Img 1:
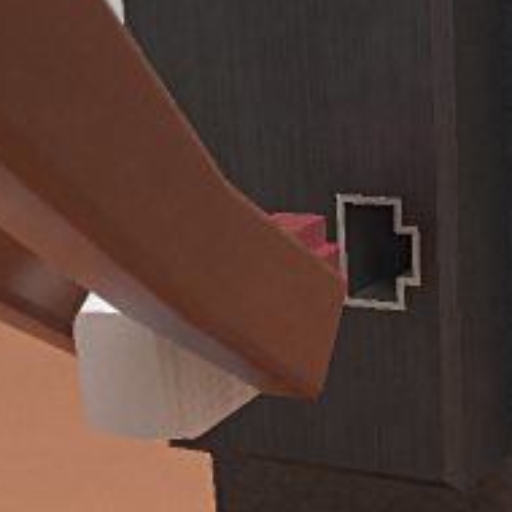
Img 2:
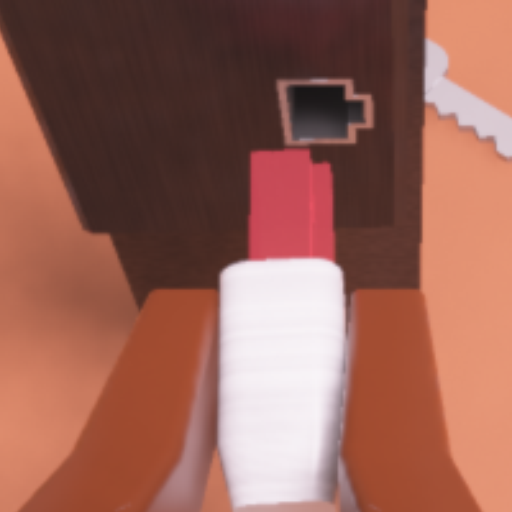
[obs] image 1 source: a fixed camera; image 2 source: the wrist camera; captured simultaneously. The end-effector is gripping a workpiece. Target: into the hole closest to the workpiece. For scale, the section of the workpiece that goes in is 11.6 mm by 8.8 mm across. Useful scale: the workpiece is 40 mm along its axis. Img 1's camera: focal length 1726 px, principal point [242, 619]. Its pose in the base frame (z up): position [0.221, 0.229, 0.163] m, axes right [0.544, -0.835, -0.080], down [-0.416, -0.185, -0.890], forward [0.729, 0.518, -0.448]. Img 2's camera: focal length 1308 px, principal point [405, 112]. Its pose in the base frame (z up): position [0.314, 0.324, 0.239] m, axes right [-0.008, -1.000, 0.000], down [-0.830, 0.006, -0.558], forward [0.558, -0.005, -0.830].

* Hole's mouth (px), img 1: [370, 252]
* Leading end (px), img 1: [304, 261]
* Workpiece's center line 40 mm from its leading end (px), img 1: [120, 375]
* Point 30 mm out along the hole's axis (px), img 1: [241, 324]
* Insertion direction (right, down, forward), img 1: [0.53, -0.42, 0.74]
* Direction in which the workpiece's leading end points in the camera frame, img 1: [0.50, -0.45, 0.74]
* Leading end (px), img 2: [283, 174]
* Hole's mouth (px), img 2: [317, 112]
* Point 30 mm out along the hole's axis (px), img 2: [315, 341]
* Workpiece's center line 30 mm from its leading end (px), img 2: [286, 423]
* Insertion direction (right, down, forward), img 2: [-0.03, -0.83, 0.56]
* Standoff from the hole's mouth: 9.4 mm
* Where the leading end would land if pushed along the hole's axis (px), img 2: [285, 108]
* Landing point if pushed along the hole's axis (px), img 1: [343, 241]
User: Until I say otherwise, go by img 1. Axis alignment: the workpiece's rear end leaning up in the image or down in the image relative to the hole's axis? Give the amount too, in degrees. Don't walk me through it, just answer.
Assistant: Down, 2°
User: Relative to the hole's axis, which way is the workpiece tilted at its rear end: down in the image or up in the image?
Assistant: Down
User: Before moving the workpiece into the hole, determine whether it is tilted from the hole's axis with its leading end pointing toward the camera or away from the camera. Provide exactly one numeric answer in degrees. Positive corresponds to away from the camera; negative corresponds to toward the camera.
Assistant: 1
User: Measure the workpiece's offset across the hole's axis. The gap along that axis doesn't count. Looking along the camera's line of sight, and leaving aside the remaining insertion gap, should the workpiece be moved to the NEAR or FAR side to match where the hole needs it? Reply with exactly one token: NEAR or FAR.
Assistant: NEAR
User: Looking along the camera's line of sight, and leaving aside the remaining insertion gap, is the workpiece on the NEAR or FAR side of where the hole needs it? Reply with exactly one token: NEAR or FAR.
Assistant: FAR
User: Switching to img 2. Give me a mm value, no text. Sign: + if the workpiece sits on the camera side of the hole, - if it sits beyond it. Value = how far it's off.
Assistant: 0.9
